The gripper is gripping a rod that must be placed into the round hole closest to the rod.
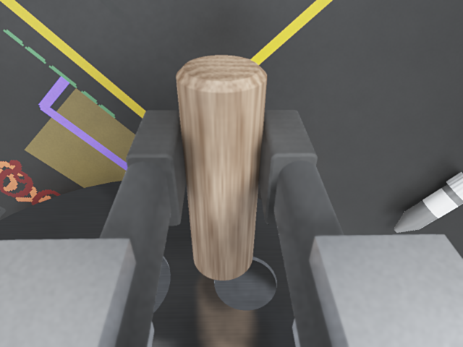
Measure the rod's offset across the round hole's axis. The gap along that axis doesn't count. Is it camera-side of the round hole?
No.

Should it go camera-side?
Yes.

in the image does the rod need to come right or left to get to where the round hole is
right
